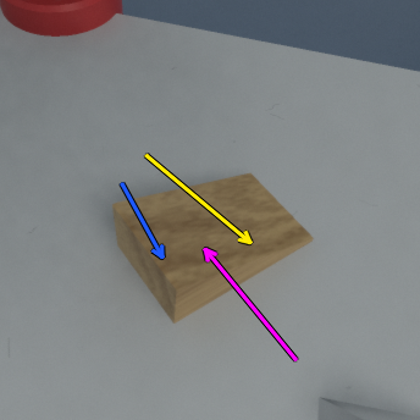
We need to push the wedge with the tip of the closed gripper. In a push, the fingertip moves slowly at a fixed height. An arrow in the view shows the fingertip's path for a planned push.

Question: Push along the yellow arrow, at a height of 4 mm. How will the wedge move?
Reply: It slides, and turns clockwise by about 50° (seen from above).
